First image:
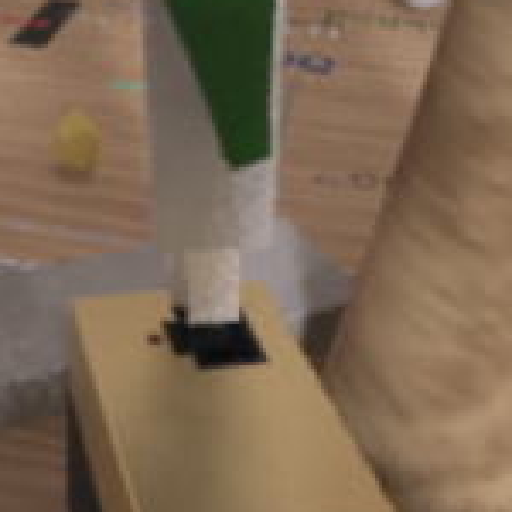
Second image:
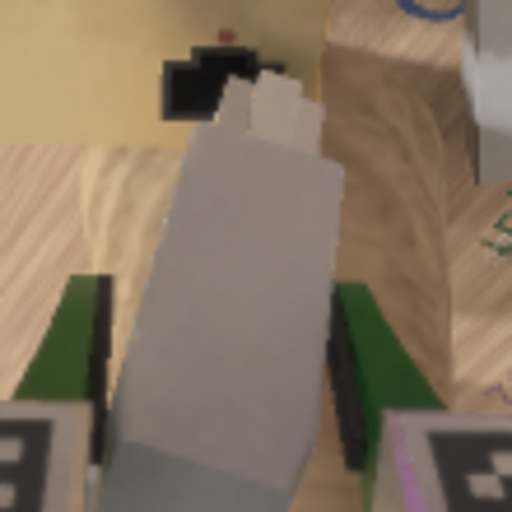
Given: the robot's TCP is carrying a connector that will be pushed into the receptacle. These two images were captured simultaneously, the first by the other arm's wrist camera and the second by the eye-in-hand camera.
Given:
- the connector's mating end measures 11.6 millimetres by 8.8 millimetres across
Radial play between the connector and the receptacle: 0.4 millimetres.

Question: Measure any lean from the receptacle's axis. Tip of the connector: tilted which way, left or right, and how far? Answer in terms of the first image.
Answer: 3° to the right
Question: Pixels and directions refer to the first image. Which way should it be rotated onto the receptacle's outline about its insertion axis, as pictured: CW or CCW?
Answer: CCW
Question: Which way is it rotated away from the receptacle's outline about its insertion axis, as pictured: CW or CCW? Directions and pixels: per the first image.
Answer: CW
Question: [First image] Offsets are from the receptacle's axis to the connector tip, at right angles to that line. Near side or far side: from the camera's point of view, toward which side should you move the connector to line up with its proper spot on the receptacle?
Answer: Near side
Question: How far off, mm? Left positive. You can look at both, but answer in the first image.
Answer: 2 mm
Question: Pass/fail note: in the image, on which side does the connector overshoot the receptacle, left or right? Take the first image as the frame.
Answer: Left
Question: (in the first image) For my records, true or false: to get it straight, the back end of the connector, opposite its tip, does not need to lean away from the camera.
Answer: False
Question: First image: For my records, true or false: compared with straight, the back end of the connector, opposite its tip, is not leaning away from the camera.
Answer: True
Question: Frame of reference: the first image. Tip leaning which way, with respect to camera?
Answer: Away from the camera.
